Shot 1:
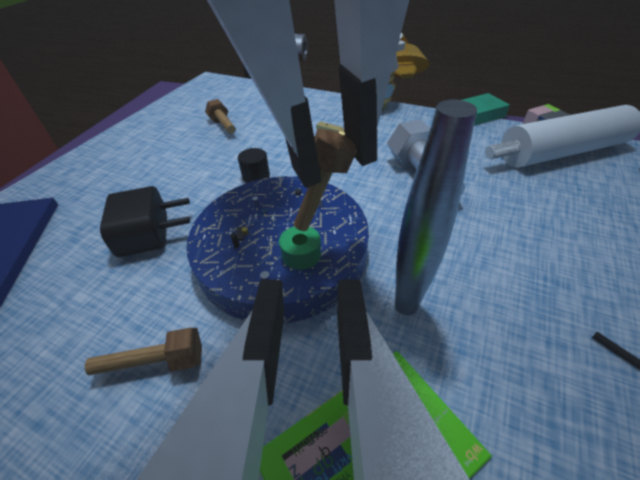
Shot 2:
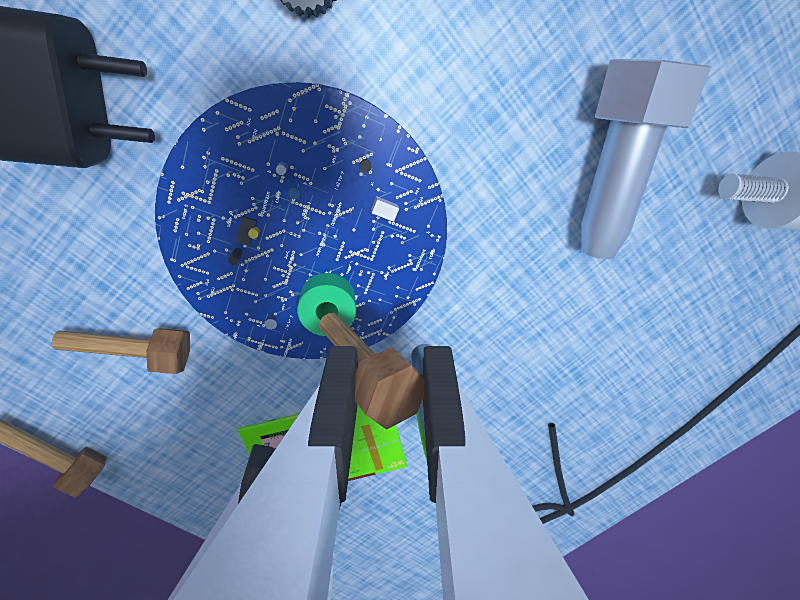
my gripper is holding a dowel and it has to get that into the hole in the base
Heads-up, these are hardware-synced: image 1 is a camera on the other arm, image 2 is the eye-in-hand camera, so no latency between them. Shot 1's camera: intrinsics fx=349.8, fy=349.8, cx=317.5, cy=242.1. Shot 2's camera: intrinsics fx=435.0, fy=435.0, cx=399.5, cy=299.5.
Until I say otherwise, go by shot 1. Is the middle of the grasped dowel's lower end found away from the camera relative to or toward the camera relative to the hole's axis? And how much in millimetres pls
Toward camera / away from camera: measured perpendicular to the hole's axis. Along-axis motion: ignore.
away, 0.4 mm
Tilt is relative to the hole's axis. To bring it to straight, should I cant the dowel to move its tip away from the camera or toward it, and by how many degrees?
Tip away from the camera, 7°
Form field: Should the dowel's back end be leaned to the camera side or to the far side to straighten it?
The back end should be leaned 7° to the camera side.
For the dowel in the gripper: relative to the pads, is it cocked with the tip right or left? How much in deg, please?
left, 31 deg
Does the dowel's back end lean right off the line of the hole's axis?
yes
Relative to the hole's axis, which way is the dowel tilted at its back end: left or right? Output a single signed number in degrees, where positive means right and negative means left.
24
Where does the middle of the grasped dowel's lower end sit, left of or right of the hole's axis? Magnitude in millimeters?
right, 1.2 mm
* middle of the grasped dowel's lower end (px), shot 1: [300, 226]
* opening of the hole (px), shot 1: [299, 239]
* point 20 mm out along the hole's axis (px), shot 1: [296, 208]
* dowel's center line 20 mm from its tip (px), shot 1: [315, 192]
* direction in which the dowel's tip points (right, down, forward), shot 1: [-0.35, 0.75, 0.56]
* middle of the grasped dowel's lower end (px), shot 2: [329, 323]
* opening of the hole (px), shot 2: [326, 311]
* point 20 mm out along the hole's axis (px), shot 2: [324, 341]
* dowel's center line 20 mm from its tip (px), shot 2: [355, 351]
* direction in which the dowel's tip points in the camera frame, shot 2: [-0.52, -0.39, 0.76]
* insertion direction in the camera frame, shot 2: [-0.12, -0.45, 0.89]
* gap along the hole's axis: 8.3 mm
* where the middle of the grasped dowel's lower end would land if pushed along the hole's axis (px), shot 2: [330, 311]
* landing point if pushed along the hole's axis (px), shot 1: [302, 238]
